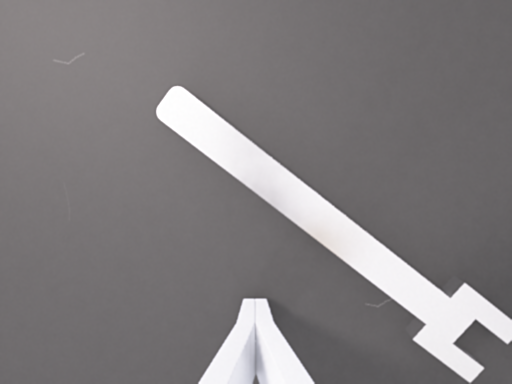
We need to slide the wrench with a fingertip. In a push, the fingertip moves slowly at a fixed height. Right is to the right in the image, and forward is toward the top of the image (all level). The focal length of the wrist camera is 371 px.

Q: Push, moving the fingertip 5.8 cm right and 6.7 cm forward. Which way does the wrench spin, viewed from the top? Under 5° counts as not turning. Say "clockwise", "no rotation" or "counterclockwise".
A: clockwise

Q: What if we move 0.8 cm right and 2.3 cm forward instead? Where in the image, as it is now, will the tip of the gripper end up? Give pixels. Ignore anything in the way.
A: [275, 269]
